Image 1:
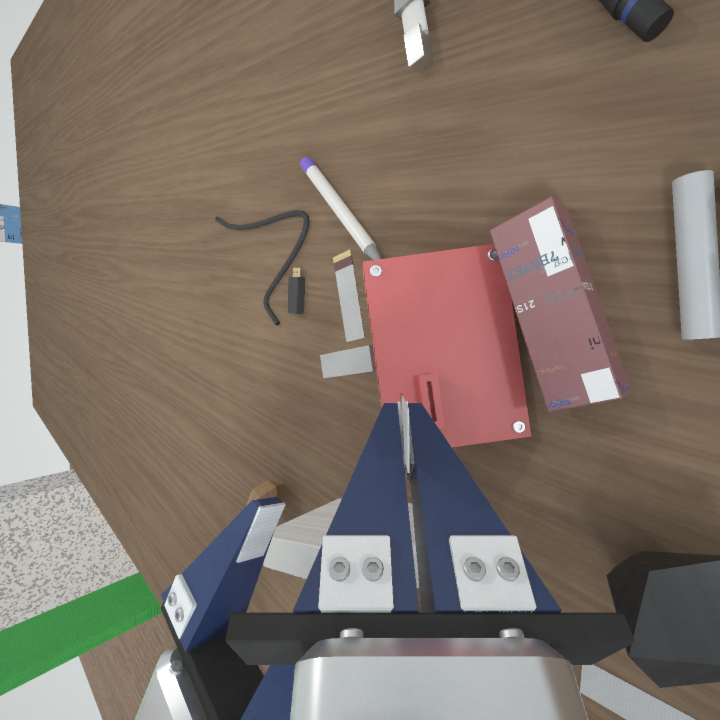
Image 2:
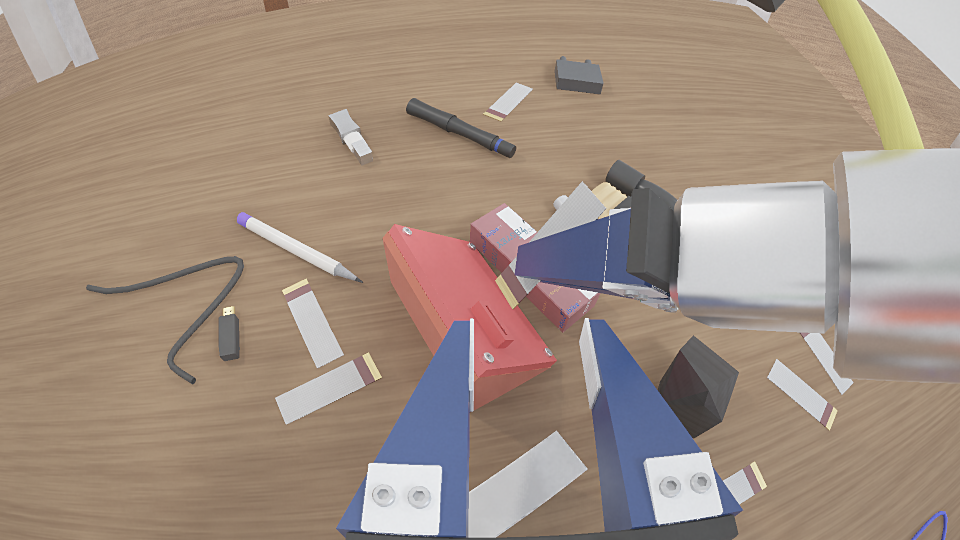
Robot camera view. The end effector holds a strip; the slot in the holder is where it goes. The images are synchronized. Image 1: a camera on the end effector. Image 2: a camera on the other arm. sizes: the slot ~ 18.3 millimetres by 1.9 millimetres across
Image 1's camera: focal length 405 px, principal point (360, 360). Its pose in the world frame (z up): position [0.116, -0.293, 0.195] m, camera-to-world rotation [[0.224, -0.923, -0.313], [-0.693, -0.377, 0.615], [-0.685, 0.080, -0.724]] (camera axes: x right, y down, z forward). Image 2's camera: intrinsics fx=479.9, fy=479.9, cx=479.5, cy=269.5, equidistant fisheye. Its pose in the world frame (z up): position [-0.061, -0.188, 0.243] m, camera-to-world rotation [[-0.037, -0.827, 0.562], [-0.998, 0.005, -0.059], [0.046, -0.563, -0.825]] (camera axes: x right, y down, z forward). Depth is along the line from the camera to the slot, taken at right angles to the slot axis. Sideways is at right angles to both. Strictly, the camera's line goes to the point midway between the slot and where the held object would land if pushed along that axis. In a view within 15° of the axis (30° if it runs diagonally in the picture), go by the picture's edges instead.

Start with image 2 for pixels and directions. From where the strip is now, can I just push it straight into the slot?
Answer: No. Tilt the strip's back end 3.5° away from the camera, pivoting on its tip. Roll it 7.8° counterclockwise, as seen from its back end. Move the strip 5.6 mm right and 15.3 mm away from the camera. Then push it straight in.
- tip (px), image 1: (401, 413)
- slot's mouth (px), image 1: (431, 401)
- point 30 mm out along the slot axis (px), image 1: (445, 408)
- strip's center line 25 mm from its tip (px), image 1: (403, 422)
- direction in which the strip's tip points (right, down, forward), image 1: [0.07, 0.01, 1.00]
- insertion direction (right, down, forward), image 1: [0.00, 0.02, 1.00]
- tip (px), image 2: (504, 294)
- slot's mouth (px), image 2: (496, 319)
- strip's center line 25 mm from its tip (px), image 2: (540, 254)
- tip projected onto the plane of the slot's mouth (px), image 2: (478, 321)
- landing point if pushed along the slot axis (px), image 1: (397, 409)
